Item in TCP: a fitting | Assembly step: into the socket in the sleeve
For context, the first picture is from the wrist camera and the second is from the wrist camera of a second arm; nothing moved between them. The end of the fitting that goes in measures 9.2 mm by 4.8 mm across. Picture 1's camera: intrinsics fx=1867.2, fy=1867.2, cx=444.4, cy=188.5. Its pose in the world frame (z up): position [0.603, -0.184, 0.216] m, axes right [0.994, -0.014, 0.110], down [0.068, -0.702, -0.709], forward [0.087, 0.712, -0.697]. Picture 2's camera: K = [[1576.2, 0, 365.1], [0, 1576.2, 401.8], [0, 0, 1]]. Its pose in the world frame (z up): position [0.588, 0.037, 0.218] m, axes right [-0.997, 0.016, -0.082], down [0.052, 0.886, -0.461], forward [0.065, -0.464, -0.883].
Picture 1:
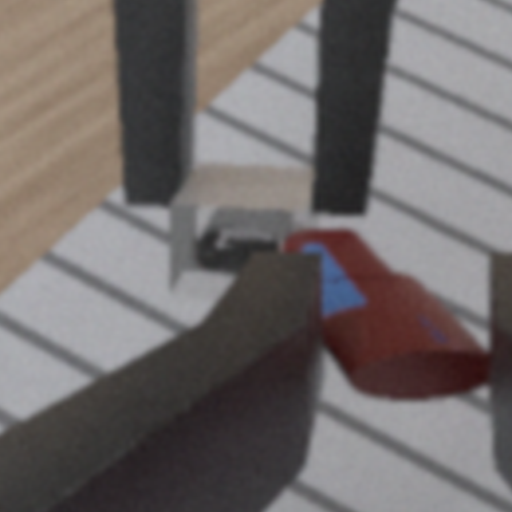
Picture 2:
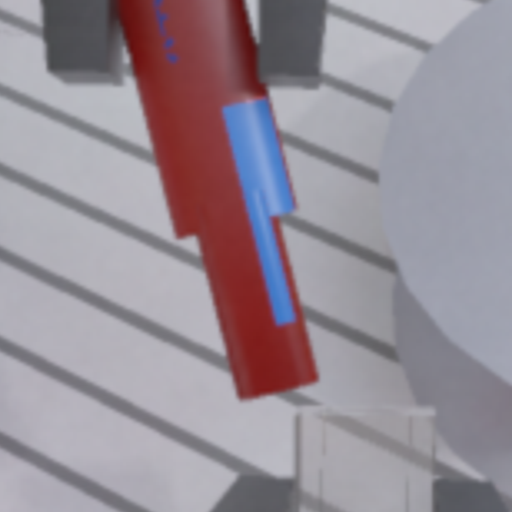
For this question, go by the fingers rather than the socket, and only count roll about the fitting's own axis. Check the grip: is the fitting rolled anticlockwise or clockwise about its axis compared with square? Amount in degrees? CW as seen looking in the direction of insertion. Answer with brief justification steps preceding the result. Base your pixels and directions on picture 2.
Across its tip, its midline runs from (240, 401) to (317, 381)
Square in the fingers, that would run from (240, 401) to (317, 381)
So it's rolled about 0°
Final answer: 0°
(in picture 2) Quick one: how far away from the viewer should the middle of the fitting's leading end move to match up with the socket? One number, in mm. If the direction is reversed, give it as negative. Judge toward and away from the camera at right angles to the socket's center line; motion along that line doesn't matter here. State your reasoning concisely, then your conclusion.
Picture 2: tip at (279, 391), socket at (366, 410)
Picture 1: tip at (322, 248), socket at (237, 254)
Let g be the gap along the axis, d the offset away from picture 2's camera, and s the offset to the right in picture 2
s ≈ -9.5 mm
In picture 2 it looks 1.9 mm out along the axis: 1.0 g + 0.1 d = 1.9
In picture 1 it looks -4.3 mm out along the axis: 0.26 g + 0.87 d + 0.41 s = -4.3
Solving: g = 2.0 mm, d = -1.1 mm
Final answer: 1.1
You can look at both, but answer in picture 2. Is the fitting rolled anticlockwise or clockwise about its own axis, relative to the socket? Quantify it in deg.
Anticlockwise, 3°
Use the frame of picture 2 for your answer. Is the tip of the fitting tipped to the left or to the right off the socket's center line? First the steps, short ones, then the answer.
Tip at (279, 391)
30 mm back along its center line: (210, 119)
If it were straight, that would be at (282, 110)
The difference has a component of 71.9 px to the left
At about 9.4 px/mm, that's 71.9 / 9.4 = 7.6 mm
Its rear end leans asin(7.6 / 30) = 15° that way, so its tip points to the right
Final answer: Right
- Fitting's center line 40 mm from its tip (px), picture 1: (408, 353)
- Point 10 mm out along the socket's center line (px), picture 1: (226, 276)
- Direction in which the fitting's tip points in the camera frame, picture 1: [-0.25, -0.20, 0.95]
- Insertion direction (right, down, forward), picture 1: [0.00, -0.20, 0.98]
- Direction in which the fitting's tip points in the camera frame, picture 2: [0.24, 0.97, 0.09]
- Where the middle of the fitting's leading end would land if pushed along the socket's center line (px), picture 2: (279, 410)
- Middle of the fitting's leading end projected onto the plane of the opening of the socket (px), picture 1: (323, 244)
